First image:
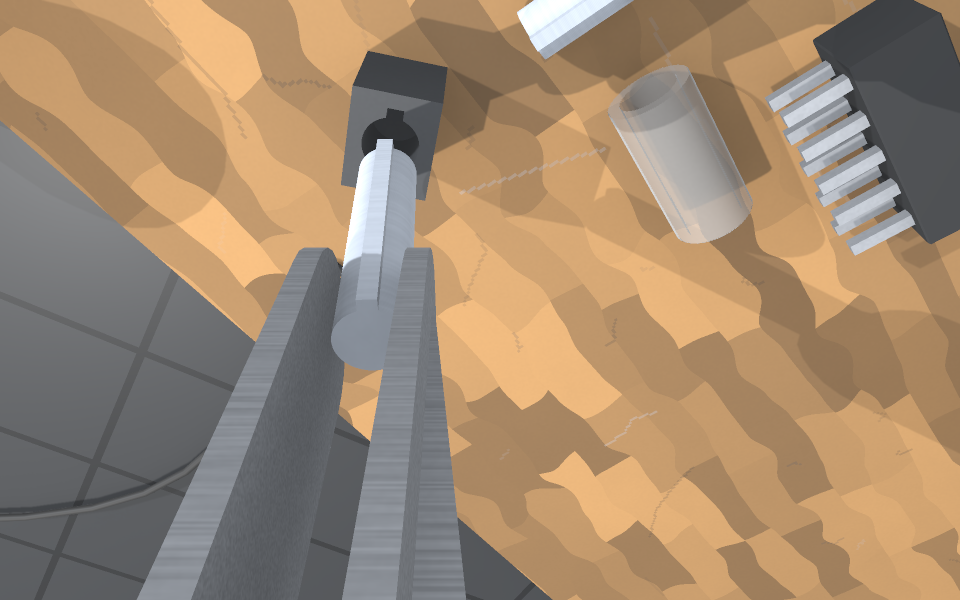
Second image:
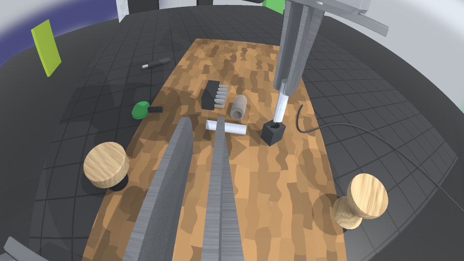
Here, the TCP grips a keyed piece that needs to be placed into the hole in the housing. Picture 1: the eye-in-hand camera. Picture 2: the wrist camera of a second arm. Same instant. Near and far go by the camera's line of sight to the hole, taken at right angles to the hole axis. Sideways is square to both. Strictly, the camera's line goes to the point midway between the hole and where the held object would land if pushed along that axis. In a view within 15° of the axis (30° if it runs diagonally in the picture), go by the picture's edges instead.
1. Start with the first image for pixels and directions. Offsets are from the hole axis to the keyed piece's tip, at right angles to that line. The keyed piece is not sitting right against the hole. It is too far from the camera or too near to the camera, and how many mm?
Too far from the camera, by 2.4 mm.

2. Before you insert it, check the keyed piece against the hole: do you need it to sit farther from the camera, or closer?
Closer

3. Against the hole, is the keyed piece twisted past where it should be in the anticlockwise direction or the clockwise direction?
anticlockwise

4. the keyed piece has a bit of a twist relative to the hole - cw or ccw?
ccw

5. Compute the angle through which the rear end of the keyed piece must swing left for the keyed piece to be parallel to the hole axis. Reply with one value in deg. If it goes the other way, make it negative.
4

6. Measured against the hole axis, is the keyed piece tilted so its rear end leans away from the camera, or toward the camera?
Away
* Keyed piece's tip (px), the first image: [387, 174]
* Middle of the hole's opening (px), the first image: [390, 145]
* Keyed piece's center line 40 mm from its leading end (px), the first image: [372, 326]
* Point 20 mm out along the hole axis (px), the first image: [377, 197]
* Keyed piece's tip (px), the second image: [277, 119]
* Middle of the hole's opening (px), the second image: [275, 125]
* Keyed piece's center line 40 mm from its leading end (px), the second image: [286, 83]
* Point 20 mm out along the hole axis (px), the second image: [279, 109]
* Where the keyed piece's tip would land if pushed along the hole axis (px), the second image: [276, 123]
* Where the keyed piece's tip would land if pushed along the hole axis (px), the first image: [391, 159]
